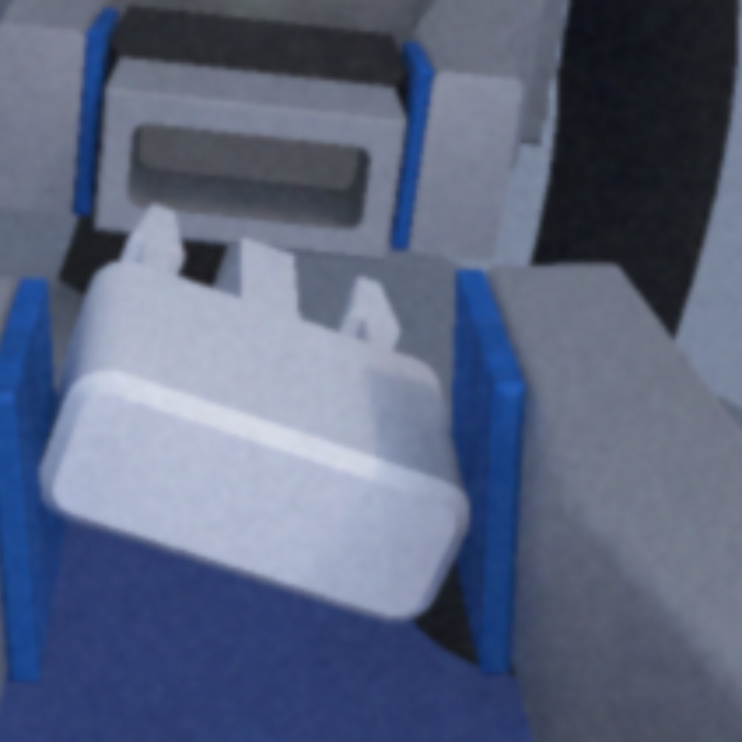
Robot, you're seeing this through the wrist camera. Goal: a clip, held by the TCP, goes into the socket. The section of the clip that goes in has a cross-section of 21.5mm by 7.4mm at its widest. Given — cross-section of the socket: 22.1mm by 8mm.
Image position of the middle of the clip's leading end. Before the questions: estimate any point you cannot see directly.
[251, 285]
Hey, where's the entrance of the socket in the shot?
[248, 177]
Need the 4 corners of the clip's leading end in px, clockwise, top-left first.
[150, 202], [382, 284], [347, 364], [119, 286]
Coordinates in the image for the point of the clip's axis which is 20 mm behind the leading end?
[253, 391]
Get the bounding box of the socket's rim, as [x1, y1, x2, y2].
[125, 121, 372, 231]
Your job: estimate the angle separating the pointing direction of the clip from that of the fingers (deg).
0
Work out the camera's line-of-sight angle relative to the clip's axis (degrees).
21
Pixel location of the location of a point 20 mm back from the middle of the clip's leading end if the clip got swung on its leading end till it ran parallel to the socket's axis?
[248, 369]
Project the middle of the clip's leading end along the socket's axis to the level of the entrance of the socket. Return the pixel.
[253, 204]
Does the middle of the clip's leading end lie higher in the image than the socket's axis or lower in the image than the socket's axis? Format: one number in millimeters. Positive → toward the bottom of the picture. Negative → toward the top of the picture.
2.6
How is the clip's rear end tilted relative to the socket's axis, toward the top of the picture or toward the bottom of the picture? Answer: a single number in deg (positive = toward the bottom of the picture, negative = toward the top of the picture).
5
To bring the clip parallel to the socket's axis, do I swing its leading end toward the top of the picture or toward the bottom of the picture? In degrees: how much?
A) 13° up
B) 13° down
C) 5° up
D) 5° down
D
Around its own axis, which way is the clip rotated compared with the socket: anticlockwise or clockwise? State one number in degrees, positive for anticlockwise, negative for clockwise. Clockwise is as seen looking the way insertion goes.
-14
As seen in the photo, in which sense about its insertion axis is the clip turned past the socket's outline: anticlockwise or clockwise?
clockwise
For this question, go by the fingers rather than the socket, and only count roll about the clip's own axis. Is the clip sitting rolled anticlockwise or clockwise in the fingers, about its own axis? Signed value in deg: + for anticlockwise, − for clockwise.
-22
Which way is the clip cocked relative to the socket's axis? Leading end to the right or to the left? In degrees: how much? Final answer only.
1° left
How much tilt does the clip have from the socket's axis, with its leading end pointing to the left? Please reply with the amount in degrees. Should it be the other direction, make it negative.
1
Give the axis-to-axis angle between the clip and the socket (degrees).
5
